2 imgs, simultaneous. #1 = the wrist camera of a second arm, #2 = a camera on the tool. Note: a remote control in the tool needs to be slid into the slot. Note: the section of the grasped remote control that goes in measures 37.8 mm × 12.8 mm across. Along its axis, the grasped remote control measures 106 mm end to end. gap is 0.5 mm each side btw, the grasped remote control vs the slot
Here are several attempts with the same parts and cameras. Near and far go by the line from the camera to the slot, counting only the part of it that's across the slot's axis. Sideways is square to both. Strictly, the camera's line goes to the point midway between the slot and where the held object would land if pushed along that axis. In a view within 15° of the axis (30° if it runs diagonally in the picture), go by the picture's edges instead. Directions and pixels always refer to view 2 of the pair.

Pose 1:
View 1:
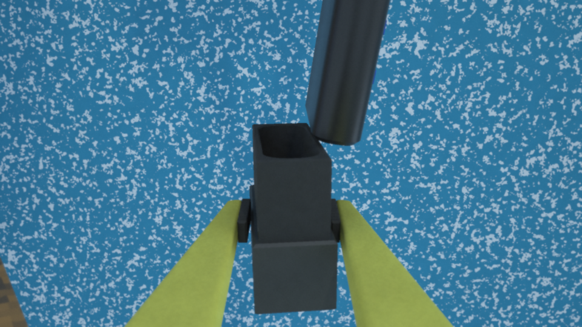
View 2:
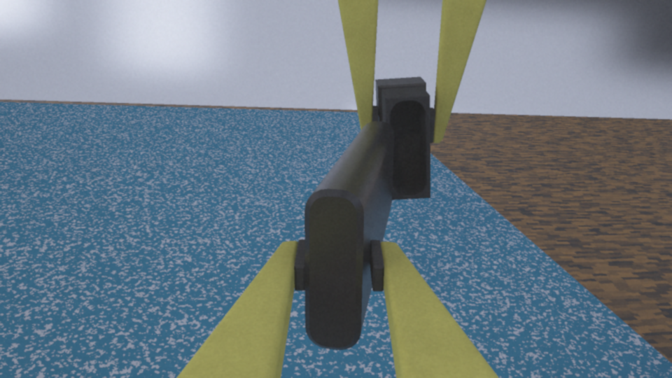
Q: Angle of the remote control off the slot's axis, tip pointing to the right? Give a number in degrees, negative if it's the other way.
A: 7
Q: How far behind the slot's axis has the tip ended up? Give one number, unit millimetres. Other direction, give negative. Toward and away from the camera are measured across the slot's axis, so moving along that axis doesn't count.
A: 2.8
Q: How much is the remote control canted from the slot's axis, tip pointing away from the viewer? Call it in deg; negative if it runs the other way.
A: 7

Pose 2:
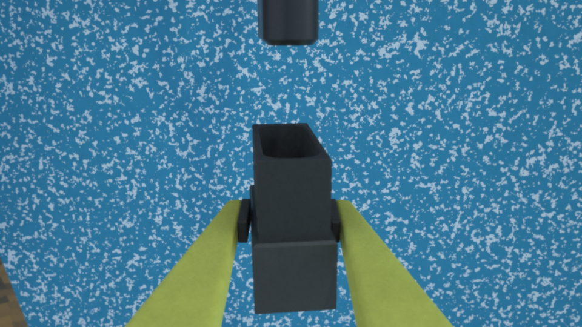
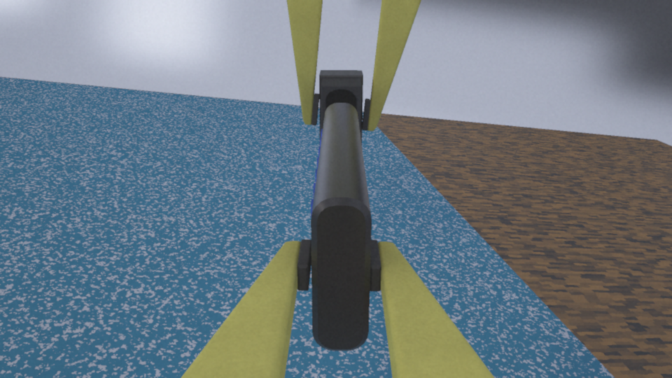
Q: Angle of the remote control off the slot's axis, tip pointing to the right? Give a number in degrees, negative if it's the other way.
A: 0
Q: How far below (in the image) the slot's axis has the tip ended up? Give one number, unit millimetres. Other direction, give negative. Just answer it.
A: 0.0
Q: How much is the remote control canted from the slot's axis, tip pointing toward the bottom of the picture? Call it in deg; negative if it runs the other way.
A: 0

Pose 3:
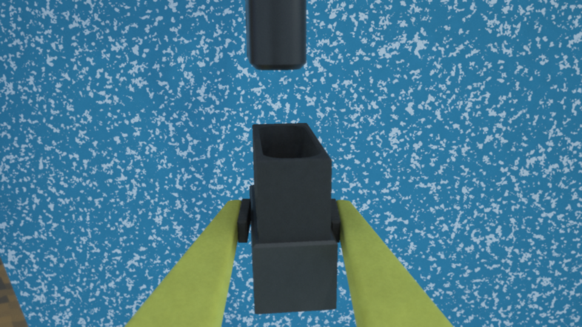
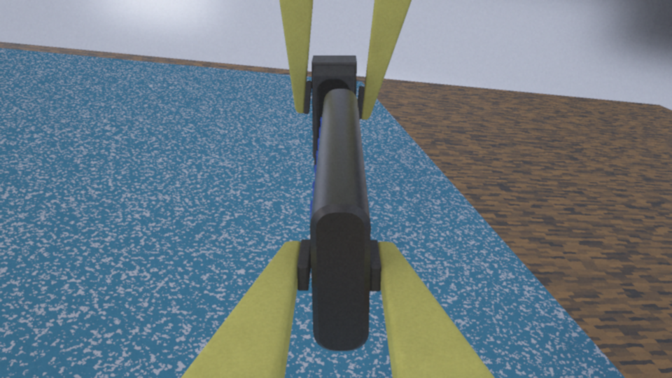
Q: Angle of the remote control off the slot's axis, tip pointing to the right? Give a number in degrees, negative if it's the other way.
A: 0
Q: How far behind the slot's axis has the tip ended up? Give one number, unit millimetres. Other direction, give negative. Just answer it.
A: -1.5
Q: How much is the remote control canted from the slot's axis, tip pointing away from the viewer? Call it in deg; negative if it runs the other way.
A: 0

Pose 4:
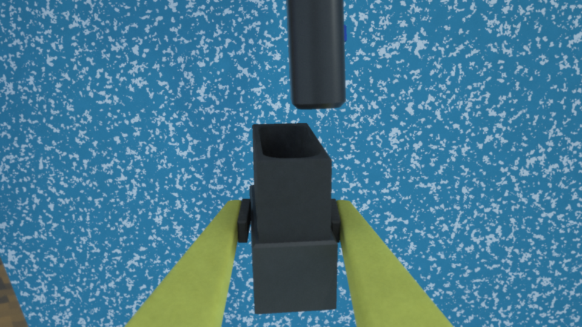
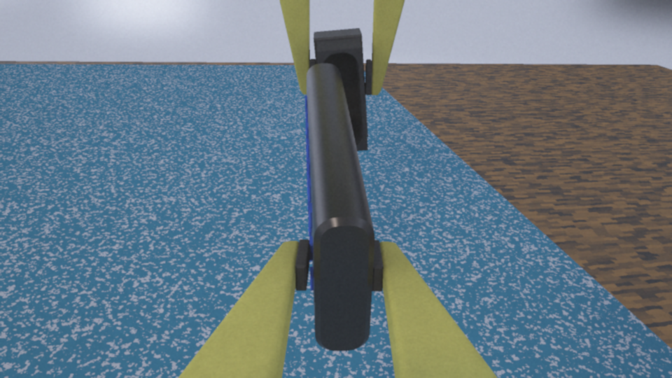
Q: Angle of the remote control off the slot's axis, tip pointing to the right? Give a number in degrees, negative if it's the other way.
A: -2
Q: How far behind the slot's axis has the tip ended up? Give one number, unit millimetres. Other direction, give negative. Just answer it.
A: 0.1
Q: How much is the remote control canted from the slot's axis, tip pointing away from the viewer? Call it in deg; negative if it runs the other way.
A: -6

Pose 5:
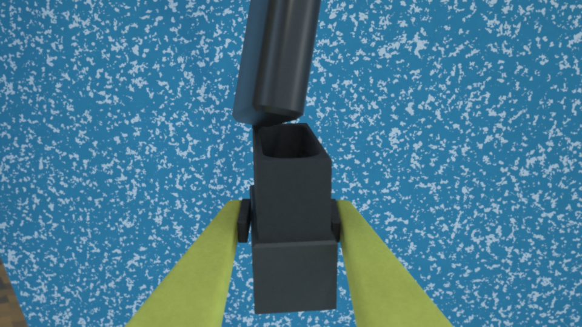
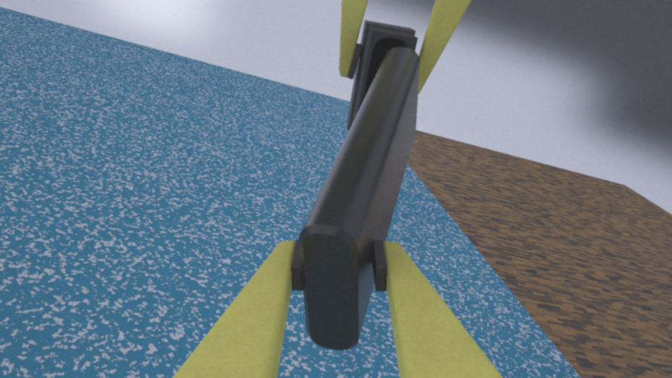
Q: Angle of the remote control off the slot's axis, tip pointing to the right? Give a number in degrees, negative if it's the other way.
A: 14
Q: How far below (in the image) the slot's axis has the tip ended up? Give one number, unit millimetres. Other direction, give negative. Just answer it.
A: 0.8
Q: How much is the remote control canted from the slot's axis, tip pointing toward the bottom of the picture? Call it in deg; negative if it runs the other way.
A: -15

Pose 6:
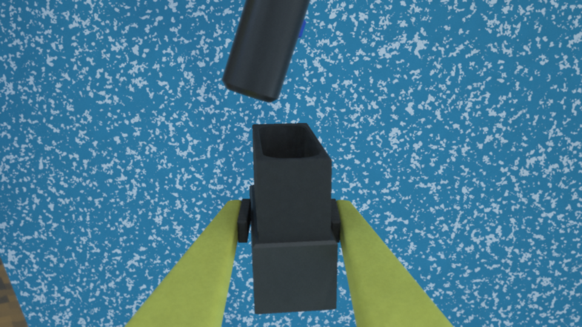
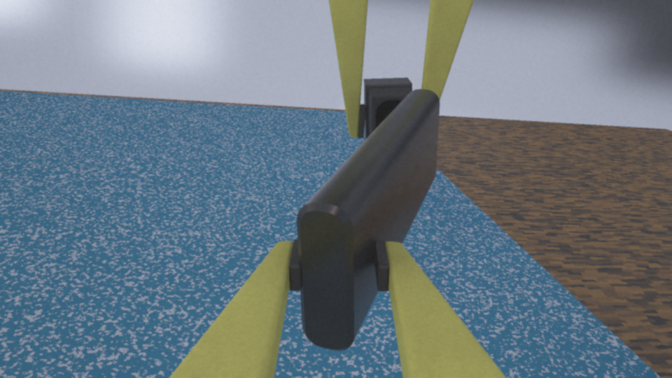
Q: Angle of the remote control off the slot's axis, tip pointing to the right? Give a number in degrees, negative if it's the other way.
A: 19
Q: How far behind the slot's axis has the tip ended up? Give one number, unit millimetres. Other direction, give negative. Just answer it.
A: -3.2
